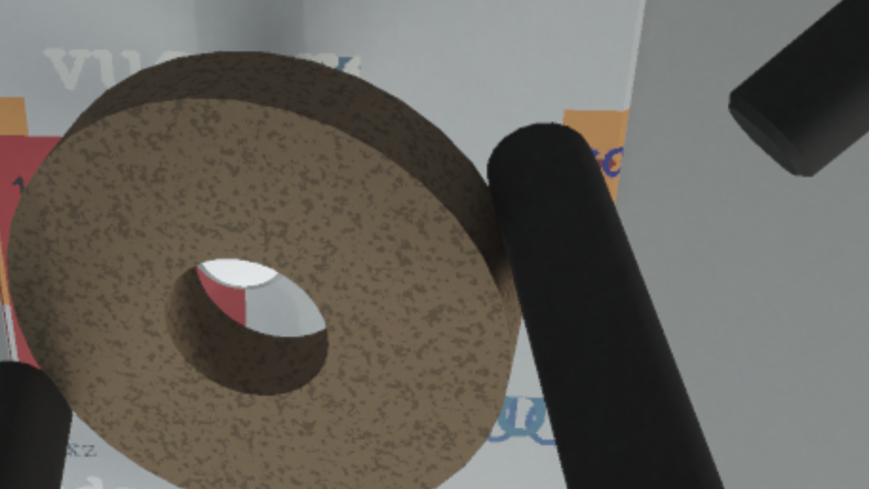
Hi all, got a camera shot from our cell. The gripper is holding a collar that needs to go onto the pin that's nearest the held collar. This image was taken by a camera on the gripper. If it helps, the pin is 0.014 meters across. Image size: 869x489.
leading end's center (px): (272, 272)
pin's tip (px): (241, 249)
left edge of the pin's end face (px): (198, 241)
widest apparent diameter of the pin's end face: 88 px
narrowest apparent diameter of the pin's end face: 73 px
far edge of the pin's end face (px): (235, 285)
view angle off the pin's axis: 34°
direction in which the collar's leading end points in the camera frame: [0.31, -0.55, 0.77]
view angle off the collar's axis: 40°
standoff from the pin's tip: 22.1 mm
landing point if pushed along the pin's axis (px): (288, 167)
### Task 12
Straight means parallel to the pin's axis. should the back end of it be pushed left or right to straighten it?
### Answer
right
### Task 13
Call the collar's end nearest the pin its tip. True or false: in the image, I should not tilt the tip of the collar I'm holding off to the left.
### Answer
False
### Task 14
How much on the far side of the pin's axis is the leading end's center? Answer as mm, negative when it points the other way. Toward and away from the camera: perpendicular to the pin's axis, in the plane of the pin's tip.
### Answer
-12.5
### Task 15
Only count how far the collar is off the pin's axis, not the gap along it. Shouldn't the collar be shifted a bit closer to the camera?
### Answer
No
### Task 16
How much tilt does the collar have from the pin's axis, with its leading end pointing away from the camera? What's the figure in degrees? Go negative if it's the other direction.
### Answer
-4
